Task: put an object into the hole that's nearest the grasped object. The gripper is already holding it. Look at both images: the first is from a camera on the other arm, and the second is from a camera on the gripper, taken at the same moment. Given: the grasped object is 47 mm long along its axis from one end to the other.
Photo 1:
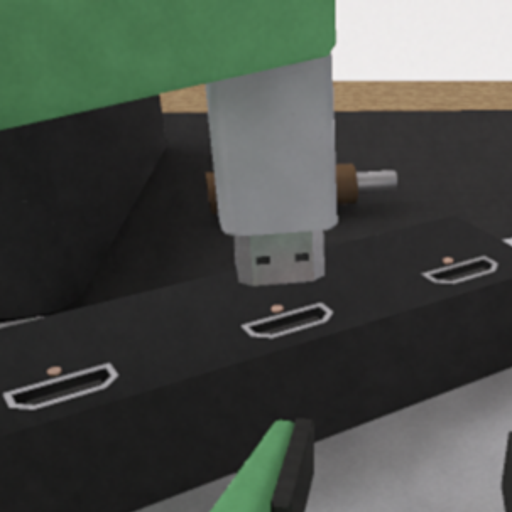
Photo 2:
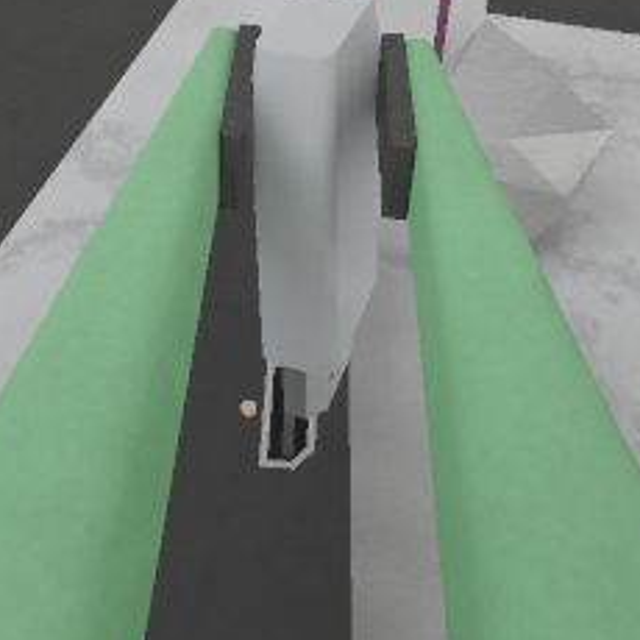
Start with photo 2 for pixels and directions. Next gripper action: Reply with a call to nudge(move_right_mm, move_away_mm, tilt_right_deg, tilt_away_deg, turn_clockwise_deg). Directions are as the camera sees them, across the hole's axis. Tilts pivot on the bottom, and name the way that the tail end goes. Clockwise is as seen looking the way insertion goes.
nudge(-3.7, 2.7, 4, -2, -18)
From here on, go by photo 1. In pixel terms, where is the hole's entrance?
(290,321)
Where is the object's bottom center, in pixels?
(282,279)
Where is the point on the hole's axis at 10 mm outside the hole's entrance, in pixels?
(287,269)
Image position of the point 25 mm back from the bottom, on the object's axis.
(271,117)
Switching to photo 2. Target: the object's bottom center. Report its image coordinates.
(323,374)
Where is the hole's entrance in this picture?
(289,411)
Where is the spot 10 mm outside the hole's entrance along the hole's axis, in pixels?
(293,356)
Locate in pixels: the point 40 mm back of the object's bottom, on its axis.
(318,81)
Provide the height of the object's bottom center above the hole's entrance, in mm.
10 mm
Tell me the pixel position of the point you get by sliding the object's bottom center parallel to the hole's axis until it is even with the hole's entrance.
(317,432)
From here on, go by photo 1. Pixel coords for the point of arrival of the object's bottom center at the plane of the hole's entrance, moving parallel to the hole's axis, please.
(286,334)
